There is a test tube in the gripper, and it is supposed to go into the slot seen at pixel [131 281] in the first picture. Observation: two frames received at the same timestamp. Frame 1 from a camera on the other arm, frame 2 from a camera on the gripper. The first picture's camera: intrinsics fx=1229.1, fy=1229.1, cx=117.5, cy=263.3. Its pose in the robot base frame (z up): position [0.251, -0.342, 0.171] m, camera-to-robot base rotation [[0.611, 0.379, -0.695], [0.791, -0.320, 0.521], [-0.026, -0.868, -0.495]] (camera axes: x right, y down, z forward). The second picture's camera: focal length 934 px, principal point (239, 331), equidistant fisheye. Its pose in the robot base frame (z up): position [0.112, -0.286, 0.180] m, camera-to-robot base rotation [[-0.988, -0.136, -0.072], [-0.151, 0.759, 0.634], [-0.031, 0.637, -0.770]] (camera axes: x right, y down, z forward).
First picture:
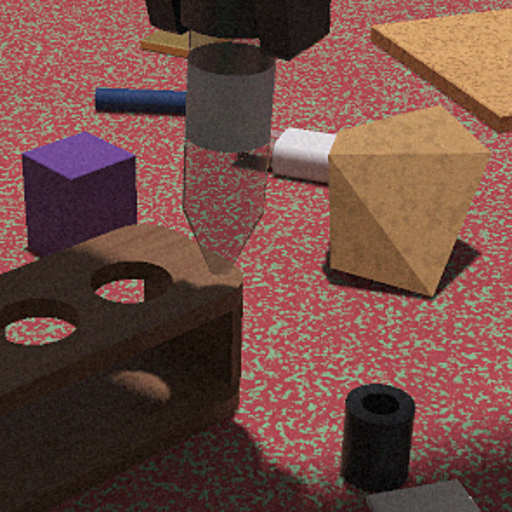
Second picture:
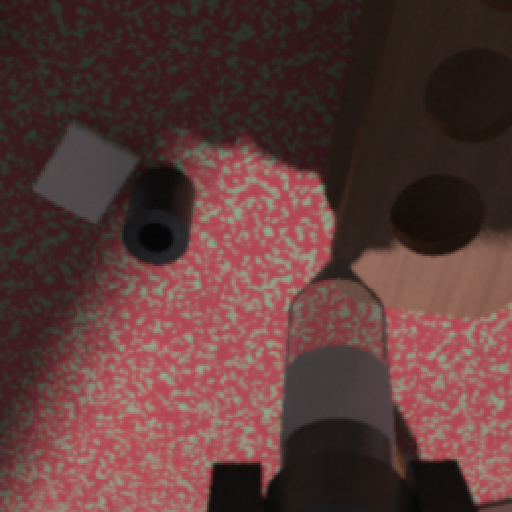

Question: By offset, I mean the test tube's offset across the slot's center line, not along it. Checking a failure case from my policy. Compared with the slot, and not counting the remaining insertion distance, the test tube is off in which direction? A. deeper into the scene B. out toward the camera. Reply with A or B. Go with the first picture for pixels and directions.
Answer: B

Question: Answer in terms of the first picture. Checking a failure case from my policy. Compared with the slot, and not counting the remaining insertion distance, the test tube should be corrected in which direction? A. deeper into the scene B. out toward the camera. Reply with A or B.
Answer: A

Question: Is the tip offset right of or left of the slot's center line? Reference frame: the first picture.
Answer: right

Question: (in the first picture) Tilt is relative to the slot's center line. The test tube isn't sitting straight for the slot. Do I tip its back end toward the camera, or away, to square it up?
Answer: Away

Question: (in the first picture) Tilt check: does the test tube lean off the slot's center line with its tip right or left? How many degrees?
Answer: left, 1.9°

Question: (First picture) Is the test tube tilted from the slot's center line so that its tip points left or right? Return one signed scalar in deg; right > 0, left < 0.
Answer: -1.9
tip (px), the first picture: (219, 270)
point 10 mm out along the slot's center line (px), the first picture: (130, 241)
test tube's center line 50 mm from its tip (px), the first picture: (232, 47)
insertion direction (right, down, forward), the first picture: [0.03, 0.87, 0.50]
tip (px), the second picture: (336, 267)
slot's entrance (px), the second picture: (437, 216)
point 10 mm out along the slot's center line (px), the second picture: (445, 247)
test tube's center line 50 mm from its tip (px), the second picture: (337, 471)
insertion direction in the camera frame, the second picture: [0.03, -0.64, 0.77]
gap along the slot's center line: 6.9 mm
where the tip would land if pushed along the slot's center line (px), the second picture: (334, 245)
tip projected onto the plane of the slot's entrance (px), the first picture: (219, 298)
